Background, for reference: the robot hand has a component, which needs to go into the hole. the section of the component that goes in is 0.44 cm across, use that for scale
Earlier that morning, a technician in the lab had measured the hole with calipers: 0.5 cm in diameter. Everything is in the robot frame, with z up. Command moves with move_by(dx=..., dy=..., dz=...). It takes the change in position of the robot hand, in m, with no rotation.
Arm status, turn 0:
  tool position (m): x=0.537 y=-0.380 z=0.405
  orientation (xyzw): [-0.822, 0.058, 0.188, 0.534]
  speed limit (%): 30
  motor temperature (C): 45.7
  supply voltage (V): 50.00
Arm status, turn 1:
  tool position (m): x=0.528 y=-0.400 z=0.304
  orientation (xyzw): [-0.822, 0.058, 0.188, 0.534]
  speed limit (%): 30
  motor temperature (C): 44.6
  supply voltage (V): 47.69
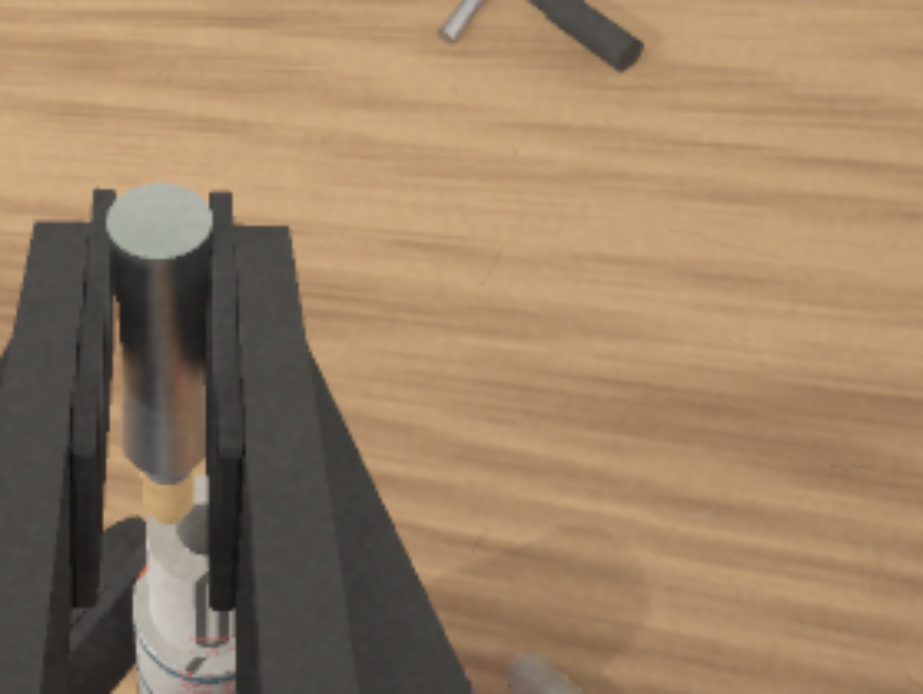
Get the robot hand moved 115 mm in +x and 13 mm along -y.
move_by(dx=0.115, dy=-0.013, dz=0.000)

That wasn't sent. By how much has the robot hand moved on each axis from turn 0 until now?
x=-0.009 y=-0.020 z=-0.101
